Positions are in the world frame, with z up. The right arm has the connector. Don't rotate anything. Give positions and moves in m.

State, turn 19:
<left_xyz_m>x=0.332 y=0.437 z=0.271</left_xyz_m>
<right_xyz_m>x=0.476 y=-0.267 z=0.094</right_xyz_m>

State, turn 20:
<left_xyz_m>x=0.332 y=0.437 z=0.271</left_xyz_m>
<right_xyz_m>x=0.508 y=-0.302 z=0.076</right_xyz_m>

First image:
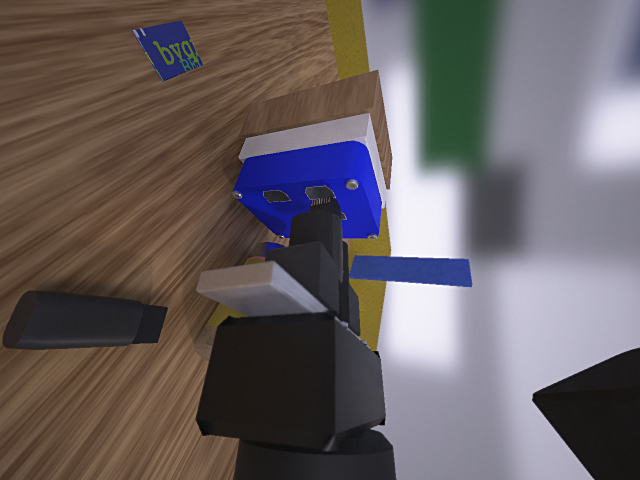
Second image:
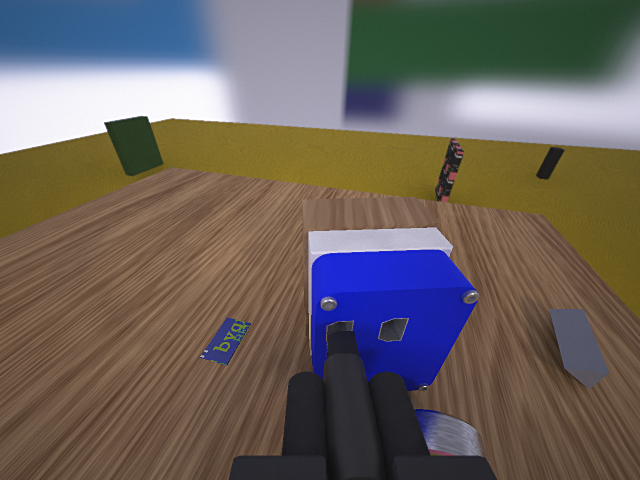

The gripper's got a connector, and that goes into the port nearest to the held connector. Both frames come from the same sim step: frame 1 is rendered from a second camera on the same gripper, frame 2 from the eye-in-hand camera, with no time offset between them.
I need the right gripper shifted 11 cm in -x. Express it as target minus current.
x=-0.110 y=0.000 z=0.000
